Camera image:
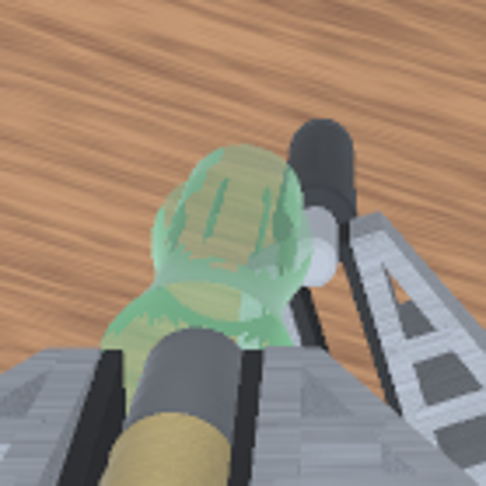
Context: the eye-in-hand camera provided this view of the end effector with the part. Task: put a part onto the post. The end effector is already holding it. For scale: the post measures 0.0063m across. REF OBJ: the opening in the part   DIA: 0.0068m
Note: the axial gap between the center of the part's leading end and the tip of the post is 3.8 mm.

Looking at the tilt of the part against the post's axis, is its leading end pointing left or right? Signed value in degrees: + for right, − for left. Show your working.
Leading end at [243, 200]
50 mm back along its center line: [187, 418]
If it were straight, that would be at [194, 325]
The difference has a component of 8.3 px left
At about 12.39 px/mm, that's 8.3 / 12.39 = 0.7 mm
Its rear end leans asin(0.7 / 50) = 1° that way, so its leading end points right
Answer: +1

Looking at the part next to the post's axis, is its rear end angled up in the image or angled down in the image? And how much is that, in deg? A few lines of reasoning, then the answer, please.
Leading end at [243, 200]
50 mm back along its center line: [187, 418]
If it were straight, that would be at [194, 325]
The difference has a component of 96.2 px down in the image
At about 12.41 px/mm, that's 96.2 / 12.41 = 7.8 mm
Its rear end leans asin(7.8 / 50) = 9° that way, so its leading end points up in the image
Answer: Down, 9 degrees

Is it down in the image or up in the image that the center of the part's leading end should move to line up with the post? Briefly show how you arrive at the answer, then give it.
Leading end at [243, 200], post at [311, 264]
Gap along the axis ≈ 3.8 mm
Pushed straight on, it lands at [245, 194]
Its miss has a component of 70.1 px up in the image
Scale that way ≈ 8.03 px/mm
Offset = 70.1 / 8.03 = 8.7 mm
Answer: Down
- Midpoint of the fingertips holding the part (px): [184, 415]
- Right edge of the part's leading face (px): [302, 200]
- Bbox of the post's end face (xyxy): [293, 246, 329, 282]
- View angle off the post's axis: 14 degrees
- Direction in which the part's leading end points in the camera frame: [0.01, -0.15, 0.99]
